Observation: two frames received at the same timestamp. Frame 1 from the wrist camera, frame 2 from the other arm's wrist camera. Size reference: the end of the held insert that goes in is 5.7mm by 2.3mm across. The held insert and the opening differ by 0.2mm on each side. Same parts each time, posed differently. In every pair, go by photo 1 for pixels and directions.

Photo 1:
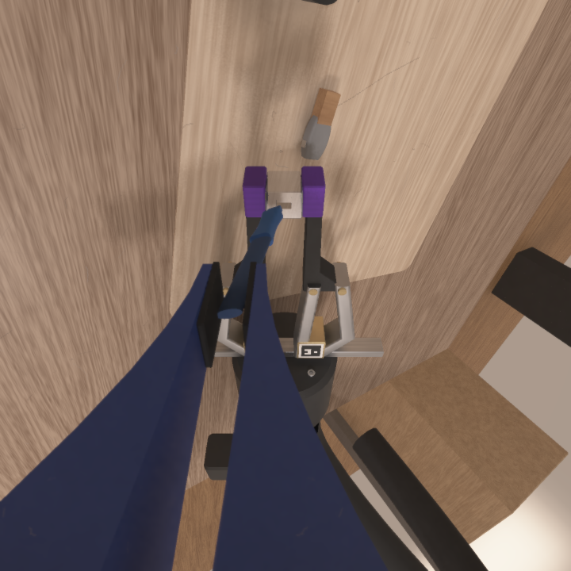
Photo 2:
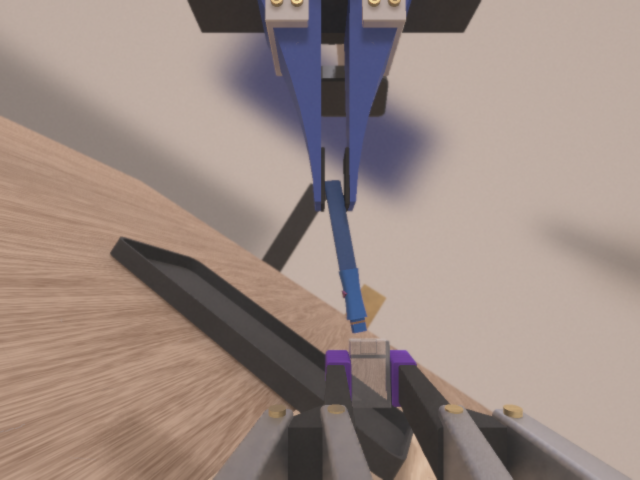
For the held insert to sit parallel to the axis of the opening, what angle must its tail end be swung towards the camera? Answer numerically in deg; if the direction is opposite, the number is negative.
1.0
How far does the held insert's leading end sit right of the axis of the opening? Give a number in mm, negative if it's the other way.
-3.4
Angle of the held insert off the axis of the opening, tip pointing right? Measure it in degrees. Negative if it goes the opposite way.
9.7
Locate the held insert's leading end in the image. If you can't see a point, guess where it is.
(275, 209)
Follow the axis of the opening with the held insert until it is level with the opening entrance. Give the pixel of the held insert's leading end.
(275, 206)
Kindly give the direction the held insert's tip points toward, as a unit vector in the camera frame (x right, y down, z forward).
[0.17, -0.59, 0.79]

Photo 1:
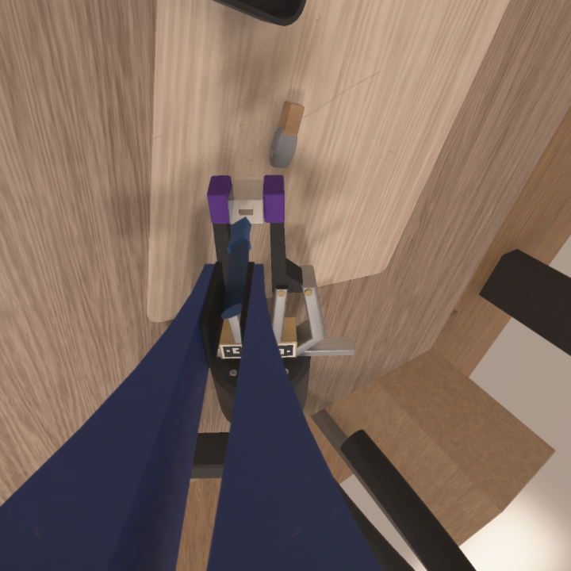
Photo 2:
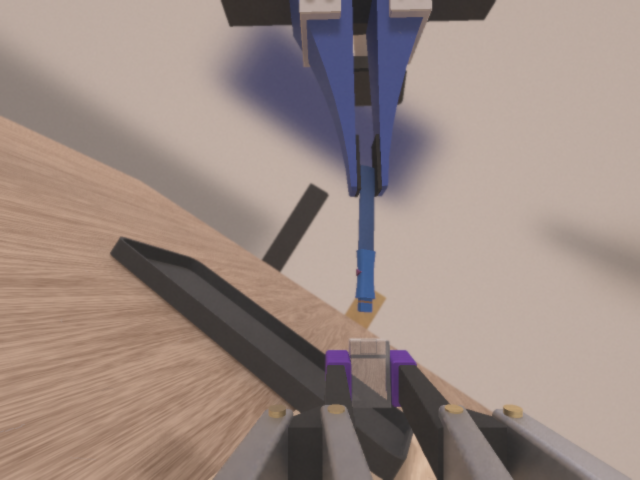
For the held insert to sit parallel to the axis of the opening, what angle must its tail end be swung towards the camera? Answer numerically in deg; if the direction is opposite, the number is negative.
-5.1
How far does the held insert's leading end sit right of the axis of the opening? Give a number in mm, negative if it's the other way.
-1.2
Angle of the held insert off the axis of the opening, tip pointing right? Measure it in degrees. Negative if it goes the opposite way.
-1.7
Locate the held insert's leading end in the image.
(241, 221)
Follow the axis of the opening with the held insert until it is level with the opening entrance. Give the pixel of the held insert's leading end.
(243, 210)
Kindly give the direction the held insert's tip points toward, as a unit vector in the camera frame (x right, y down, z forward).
[-0.08, -0.51, 0.86]

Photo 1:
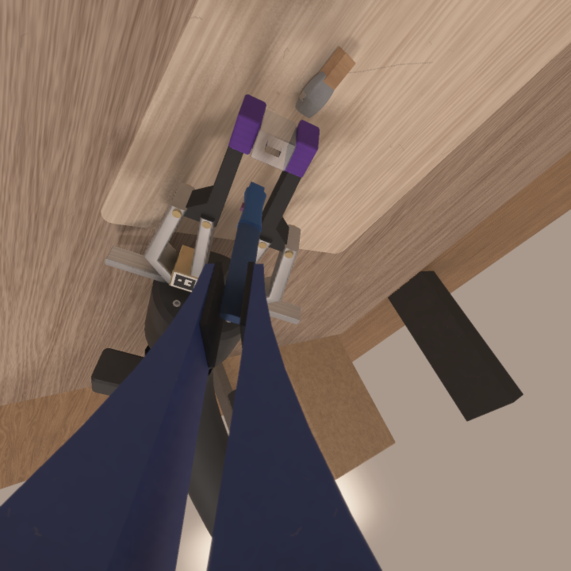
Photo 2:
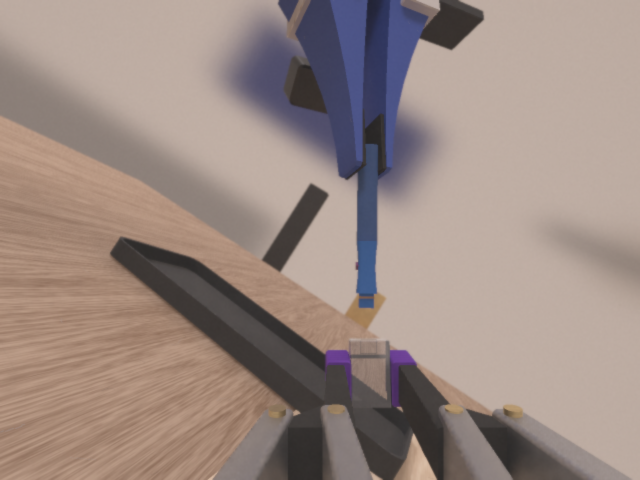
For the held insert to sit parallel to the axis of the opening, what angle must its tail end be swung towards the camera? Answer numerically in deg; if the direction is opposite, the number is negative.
4.4
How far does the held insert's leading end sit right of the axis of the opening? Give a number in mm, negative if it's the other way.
-3.7
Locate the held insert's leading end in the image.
(256, 186)
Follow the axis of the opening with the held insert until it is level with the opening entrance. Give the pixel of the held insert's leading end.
(259, 171)
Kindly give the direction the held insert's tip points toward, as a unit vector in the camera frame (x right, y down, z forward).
[0.05, -0.74, 0.67]
